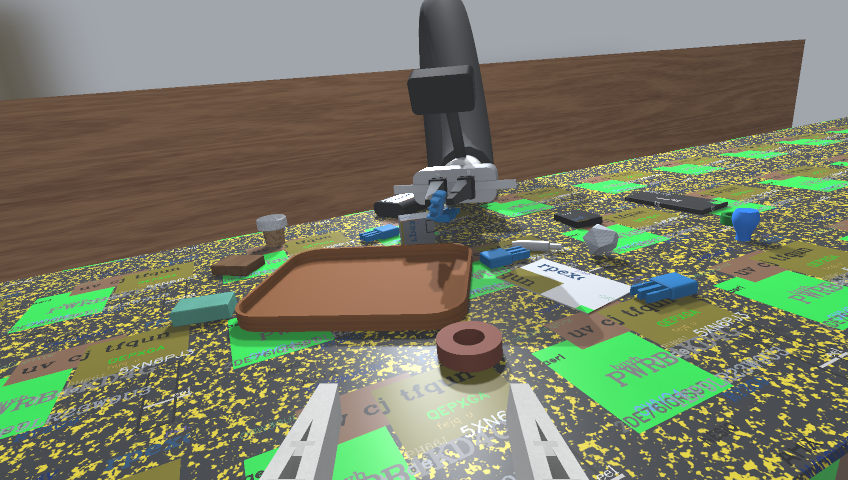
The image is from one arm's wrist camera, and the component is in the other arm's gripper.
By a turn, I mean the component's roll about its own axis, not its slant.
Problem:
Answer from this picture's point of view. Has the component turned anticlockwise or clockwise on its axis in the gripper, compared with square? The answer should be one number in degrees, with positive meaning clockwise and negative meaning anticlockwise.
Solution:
+15
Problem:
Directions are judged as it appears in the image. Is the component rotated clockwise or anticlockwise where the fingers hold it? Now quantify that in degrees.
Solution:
15° clockwise
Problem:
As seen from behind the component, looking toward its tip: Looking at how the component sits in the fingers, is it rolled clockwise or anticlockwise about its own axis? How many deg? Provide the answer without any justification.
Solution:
15° anticlockwise
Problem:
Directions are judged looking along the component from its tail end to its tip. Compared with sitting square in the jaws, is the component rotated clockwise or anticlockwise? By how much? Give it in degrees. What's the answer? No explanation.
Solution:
15° anticlockwise
